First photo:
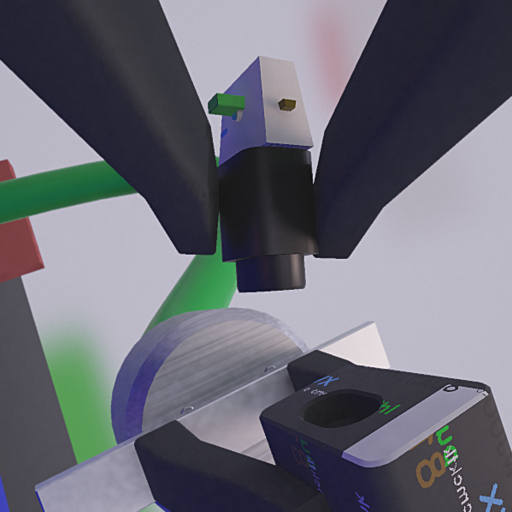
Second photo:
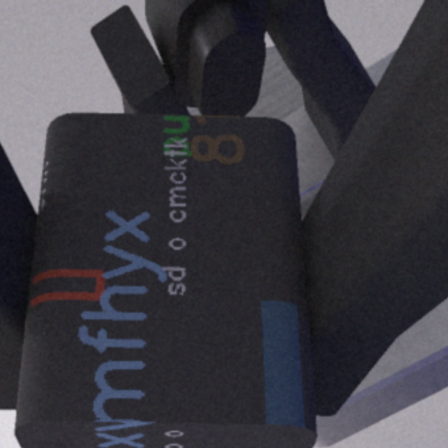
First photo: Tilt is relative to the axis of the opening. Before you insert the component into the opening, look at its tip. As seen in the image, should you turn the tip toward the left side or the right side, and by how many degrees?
The right side, 15.4 degrees
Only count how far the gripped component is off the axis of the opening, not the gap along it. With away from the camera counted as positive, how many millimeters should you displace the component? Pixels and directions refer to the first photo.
2.3 mm
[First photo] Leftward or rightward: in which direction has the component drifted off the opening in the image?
Leftward
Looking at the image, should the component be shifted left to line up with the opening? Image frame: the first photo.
No
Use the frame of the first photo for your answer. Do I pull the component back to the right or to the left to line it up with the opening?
right
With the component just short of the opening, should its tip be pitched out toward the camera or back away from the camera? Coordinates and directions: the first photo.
Back away from the camera
